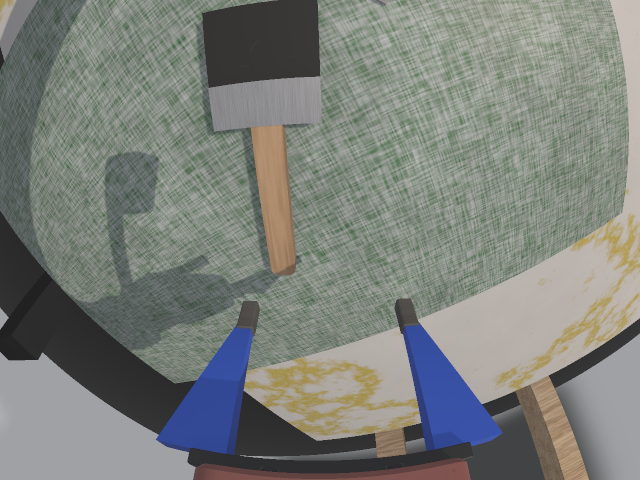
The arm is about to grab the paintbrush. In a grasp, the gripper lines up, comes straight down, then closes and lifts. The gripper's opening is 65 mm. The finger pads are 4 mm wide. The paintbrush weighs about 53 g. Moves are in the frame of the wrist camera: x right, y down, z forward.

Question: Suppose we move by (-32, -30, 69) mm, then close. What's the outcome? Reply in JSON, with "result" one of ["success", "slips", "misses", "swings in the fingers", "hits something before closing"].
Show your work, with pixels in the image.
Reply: Open fingertips: (235, 241) and (325, 240)
Their height above the table: 6 mm
Way in: clear.
The fingers overlap it by 6 mm from their tips.
Width at the pads: 17 mm
Once gripped, the pads press on it head-on.
Weight: about 53 g
Center of mass: (267, 116), 87 mm horizontally from the middle of where it's gripped
The pads can hold that.
Answer: {"result": "success"}

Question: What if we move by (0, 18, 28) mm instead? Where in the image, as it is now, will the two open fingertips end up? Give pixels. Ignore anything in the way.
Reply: (270, 324) and (381, 322)

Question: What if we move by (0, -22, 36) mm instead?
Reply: (272, 255) and (380, 253)
